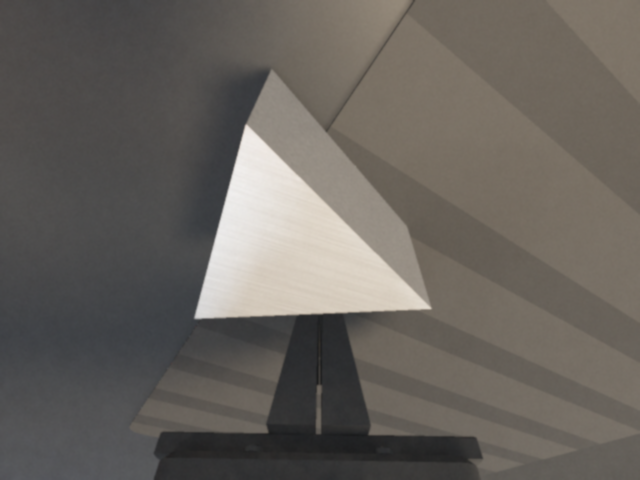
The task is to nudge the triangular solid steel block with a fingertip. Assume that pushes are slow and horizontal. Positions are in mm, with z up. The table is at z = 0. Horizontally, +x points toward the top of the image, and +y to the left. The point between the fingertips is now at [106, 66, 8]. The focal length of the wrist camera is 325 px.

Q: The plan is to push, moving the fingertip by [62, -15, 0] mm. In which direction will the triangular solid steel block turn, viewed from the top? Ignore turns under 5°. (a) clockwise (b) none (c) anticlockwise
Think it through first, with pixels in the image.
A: The push goes from [320, 317] to [374, 180].
In the image, it goes mostly up.
The center of mass is at [299, 223]. Projected to the push's height, it's at [301, 204].
The push's line passes right of the center of mass.
Pushing up, right of the center of mass, turns it counterclockwise.
Answer: c

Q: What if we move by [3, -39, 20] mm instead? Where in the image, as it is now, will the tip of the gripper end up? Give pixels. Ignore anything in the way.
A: [431, 361]

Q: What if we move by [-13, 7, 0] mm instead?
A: [304, 336]

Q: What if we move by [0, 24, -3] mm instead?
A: [260, 309]

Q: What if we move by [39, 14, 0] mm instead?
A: [276, 244]
